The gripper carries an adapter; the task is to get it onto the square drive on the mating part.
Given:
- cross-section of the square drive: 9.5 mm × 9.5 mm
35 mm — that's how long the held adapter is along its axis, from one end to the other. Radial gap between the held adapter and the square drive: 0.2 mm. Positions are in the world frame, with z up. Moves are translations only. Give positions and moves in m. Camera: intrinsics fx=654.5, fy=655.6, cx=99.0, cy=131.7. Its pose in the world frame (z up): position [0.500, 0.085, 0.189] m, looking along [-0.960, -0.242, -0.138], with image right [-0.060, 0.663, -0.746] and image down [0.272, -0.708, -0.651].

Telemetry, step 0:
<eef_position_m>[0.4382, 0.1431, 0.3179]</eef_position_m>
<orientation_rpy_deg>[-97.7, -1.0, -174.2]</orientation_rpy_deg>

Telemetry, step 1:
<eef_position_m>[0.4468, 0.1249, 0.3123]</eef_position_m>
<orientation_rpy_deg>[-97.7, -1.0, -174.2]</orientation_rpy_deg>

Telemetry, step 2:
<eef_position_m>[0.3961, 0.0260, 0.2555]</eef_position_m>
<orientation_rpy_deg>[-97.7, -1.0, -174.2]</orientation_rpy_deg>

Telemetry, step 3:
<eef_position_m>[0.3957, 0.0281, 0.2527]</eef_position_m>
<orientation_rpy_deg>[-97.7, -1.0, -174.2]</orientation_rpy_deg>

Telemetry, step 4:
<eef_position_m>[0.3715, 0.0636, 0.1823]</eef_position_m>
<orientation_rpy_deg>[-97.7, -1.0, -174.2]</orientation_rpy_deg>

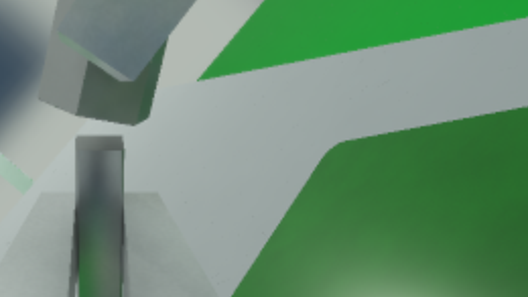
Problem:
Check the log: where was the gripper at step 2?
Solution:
[0.3961, 0.0260, 0.2555]
